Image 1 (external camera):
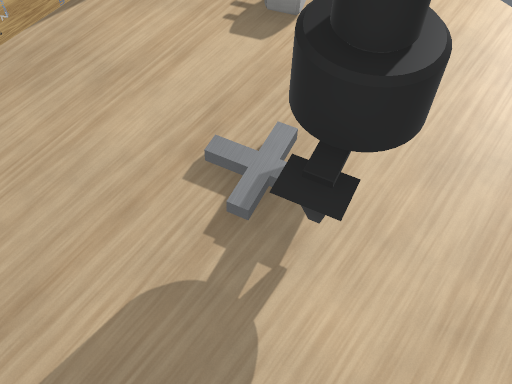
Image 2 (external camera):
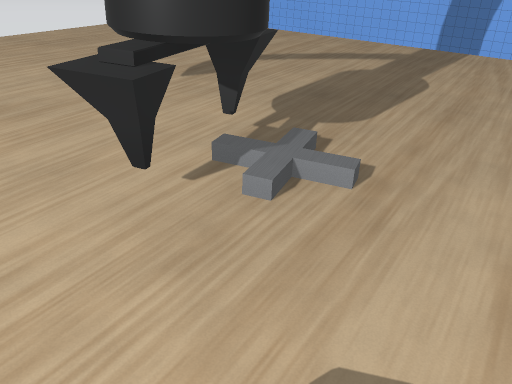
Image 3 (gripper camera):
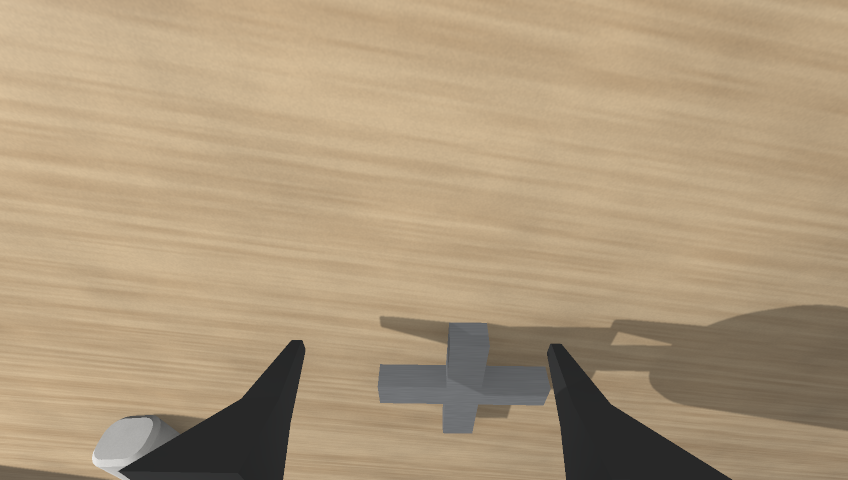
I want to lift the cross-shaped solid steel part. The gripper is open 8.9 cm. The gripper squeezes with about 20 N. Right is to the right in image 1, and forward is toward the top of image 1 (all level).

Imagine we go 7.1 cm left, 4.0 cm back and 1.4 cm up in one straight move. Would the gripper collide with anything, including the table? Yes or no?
No
